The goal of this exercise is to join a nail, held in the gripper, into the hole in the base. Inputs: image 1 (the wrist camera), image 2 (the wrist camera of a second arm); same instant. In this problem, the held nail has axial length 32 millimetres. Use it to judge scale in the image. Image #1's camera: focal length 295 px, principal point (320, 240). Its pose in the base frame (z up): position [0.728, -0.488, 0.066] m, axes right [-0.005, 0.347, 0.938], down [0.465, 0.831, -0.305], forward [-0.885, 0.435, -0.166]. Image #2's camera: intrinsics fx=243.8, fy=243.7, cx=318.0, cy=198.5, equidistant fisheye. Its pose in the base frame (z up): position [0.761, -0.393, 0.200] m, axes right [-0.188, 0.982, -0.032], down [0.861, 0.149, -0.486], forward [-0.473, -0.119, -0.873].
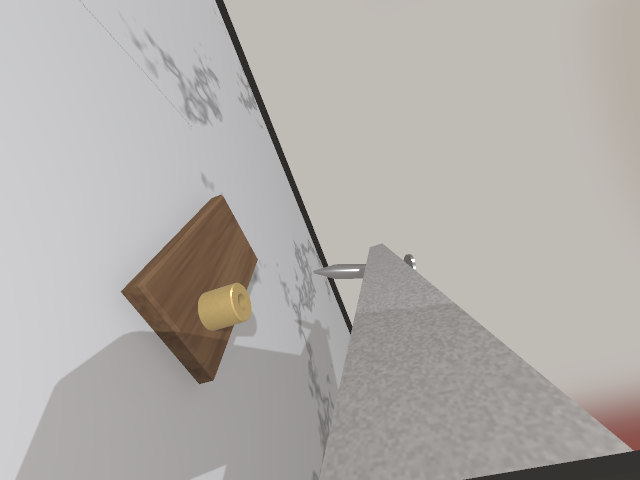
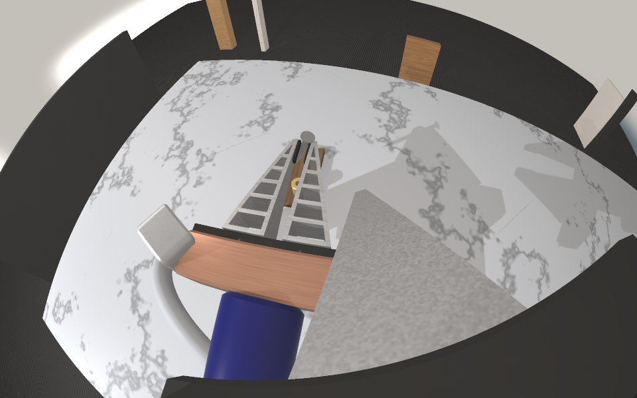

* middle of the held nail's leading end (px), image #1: (313, 272)
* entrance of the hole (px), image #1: (242, 301)
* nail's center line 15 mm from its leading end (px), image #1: (358, 271)
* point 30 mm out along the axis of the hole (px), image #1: (327, 275)
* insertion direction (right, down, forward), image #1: [-0.94, 0.30, 0.17]
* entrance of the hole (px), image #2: (298, 183)
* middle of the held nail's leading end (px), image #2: (296, 162)
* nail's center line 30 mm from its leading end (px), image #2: (307, 138)
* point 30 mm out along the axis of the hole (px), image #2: (294, 162)
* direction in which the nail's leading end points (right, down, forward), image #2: [-0.32, 0.44, 0.84]
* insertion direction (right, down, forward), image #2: [0.03, 0.49, 0.87]
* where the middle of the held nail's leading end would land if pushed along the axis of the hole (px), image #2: (299, 179)
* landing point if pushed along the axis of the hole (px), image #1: (245, 292)

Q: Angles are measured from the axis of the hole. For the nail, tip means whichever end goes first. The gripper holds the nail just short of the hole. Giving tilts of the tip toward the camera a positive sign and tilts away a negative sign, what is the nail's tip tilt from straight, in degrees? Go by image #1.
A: +13°

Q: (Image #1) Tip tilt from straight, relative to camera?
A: 13° toward the camera.

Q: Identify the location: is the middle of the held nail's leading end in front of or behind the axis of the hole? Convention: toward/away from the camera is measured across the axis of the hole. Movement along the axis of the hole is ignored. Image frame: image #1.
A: behind
